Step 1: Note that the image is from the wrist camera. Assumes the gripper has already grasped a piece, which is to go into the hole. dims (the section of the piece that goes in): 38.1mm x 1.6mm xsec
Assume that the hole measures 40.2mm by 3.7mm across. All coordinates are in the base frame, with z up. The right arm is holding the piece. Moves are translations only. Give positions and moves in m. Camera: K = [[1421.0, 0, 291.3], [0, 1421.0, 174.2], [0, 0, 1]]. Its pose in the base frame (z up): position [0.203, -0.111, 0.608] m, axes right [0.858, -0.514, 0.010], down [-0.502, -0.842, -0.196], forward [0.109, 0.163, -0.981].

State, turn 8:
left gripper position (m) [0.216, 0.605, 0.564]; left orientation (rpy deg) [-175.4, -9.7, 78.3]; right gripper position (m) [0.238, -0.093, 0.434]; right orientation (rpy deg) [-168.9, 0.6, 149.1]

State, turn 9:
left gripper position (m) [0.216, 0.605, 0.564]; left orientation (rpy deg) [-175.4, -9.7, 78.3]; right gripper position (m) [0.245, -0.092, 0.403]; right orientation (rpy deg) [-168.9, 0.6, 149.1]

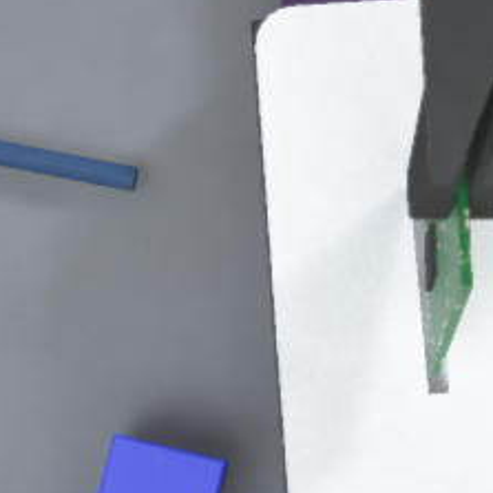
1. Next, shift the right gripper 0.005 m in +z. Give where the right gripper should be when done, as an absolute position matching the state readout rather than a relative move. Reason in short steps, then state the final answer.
Now at [0.245, -0.092, 0.403]
Move by [0.000, 0.000, 0.005]
x: 0.245 + 0.000 = 0.245
y: -0.092 + 0.000 = -0.092
z: 0.403 + 0.005 = 0.408
So: [0.245, -0.092, 0.408]
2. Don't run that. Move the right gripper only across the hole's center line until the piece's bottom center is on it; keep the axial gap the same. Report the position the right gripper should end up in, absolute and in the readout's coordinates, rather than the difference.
[0.245, -0.093, 0.403]
